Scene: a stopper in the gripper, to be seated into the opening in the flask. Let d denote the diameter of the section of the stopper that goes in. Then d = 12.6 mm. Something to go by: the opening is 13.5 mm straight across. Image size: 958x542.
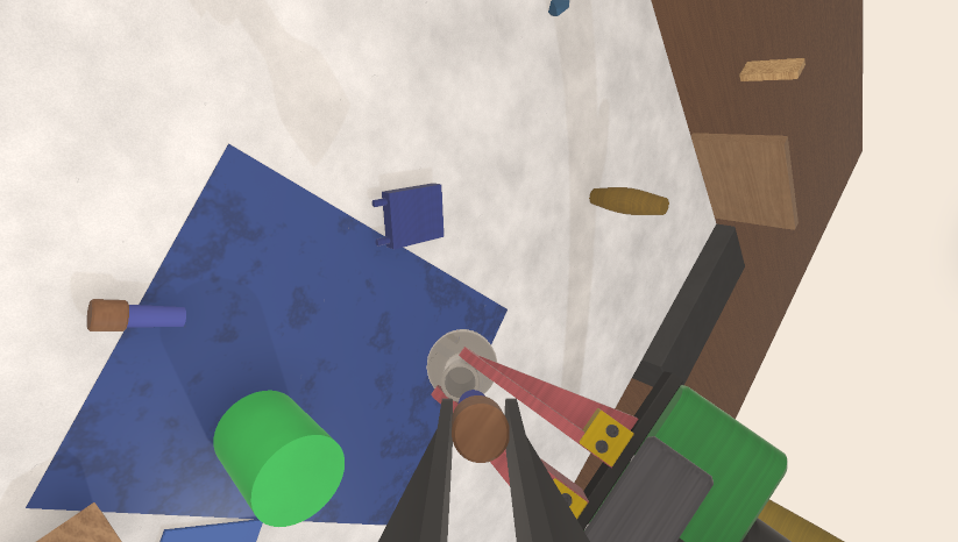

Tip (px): (473, 405)
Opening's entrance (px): (460, 382)
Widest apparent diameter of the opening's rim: 31 px
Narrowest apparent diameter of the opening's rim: 31 px
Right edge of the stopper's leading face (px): (488, 404)
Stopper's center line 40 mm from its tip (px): (480, 429)
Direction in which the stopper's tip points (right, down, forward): [-0.04, 0.07, 1.00]
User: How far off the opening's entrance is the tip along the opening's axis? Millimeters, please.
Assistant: Can't tell exactly when looking along the axis: probably 22 to 45 mm. A side view would help.
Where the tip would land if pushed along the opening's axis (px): (472, 394)
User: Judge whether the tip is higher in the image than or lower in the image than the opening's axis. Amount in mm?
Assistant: Lower, 5.2 mm
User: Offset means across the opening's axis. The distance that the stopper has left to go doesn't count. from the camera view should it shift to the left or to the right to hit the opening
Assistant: to the left
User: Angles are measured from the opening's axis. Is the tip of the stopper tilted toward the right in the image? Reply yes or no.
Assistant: no
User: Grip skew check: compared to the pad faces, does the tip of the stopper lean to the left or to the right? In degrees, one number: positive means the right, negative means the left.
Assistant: -3
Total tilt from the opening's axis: 3°
